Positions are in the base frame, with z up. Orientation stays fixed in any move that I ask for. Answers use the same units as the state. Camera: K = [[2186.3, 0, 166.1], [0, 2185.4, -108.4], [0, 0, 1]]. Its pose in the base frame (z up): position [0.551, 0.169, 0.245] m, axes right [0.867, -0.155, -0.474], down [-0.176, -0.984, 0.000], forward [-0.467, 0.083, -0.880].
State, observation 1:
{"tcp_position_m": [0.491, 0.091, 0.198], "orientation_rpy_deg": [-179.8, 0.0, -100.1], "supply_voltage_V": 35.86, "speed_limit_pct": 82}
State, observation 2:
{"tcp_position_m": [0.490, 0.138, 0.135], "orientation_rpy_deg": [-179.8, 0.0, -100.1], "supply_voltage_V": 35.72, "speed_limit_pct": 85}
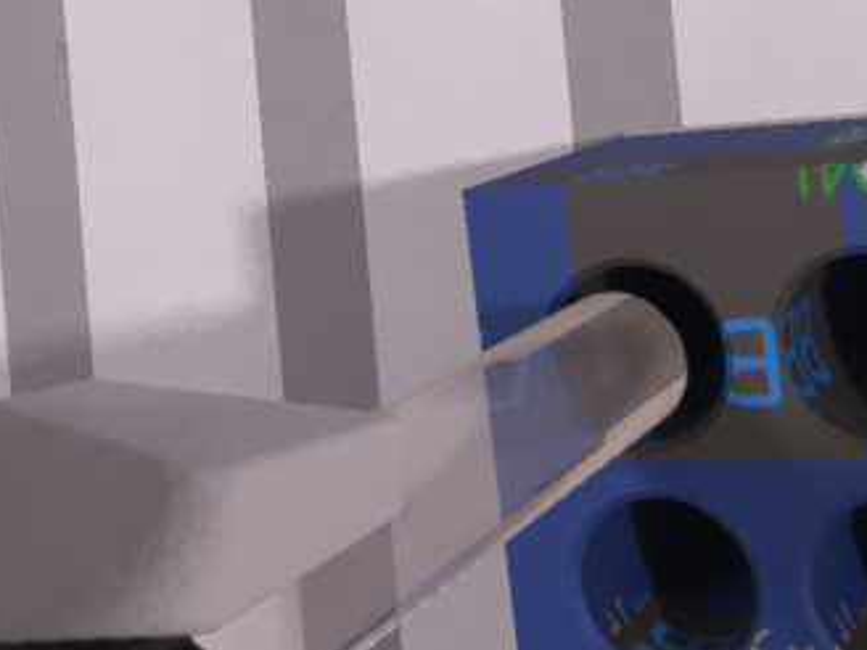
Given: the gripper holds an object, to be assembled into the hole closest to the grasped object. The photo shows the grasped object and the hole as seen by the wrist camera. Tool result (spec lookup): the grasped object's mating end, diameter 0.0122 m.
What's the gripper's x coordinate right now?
0.490

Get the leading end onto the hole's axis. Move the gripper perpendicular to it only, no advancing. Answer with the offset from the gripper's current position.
[0.001, 0.000, 0.000]

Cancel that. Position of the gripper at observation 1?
[0.491, 0.091, 0.198]
